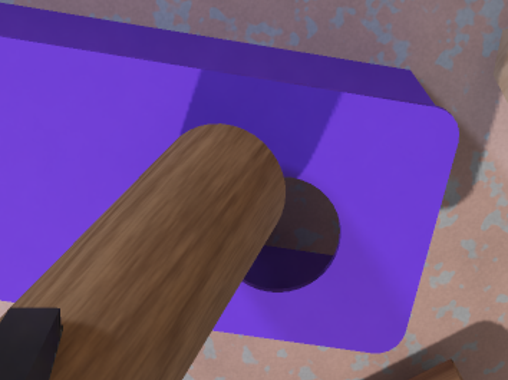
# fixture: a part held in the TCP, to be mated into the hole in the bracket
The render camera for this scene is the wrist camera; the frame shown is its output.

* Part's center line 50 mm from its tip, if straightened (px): (227, 301)
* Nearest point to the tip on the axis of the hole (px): (283, 257)
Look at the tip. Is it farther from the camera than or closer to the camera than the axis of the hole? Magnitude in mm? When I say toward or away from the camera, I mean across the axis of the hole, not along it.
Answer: Closer, 15 mm
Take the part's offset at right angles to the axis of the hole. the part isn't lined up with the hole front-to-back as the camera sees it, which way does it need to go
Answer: back, away from the camera
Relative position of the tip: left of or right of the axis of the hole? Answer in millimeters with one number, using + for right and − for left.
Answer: -10
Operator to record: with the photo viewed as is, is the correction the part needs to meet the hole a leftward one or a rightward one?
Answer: Rightward
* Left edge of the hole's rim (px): (219, 244)
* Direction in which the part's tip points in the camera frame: [0.27, -0.50, 0.82]
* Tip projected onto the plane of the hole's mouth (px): (220, 170)
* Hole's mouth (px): (279, 236)
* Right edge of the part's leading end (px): (285, 185)
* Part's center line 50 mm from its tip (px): (133, 301)
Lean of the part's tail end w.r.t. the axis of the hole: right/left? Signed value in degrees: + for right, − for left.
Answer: -16
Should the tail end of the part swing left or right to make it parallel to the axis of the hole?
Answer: Right
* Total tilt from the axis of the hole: 16°
